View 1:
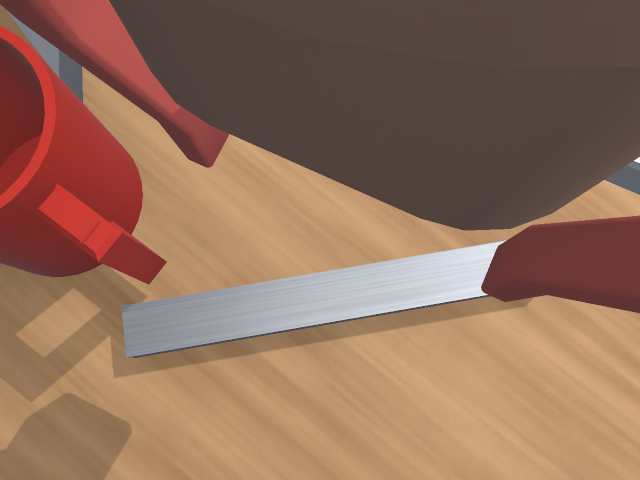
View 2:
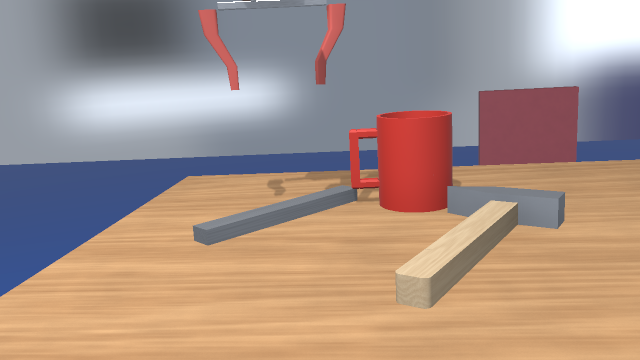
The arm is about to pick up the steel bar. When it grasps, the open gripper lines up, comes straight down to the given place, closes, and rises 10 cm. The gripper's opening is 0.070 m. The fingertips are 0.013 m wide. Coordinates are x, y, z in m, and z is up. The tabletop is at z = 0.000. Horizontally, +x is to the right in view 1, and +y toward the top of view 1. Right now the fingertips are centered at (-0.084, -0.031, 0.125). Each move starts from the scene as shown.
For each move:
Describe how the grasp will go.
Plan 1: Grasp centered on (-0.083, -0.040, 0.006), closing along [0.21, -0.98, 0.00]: It's held firmly, and lifts cleanly.
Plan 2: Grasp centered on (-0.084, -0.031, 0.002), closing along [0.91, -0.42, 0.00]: A finger hits the steel bar on the way in.
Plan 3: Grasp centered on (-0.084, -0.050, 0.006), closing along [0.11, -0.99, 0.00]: It's held firmly, and lifts cleanly.
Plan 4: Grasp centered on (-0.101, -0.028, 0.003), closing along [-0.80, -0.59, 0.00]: A finger hits the steel bar on the way in.
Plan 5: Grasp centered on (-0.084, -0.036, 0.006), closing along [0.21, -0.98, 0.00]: It's held firmly, and lifts cleanly.
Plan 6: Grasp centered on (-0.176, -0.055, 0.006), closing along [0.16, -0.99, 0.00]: A finger hits the mug on the way in.
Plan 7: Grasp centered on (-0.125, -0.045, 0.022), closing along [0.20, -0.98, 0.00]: The fingers miss it, and close on air.
